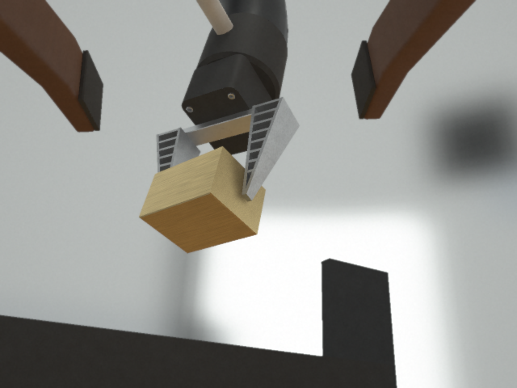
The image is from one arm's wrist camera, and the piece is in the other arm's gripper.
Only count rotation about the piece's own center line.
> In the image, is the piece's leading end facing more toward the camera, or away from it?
Toward
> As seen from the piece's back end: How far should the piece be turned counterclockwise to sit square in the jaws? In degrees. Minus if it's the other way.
+8
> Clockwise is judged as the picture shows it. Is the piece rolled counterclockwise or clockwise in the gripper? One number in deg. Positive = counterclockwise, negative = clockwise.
+8
